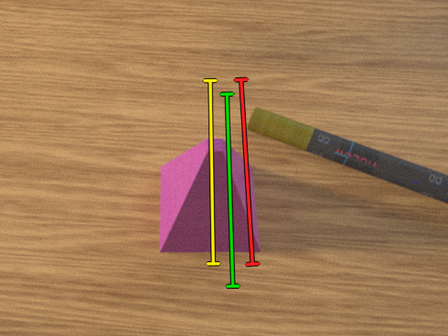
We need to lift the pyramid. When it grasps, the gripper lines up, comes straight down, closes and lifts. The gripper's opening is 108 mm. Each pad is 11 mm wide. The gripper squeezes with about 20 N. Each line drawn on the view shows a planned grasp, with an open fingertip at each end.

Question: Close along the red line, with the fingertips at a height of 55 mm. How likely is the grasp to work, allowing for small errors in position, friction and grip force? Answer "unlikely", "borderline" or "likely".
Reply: unlikely
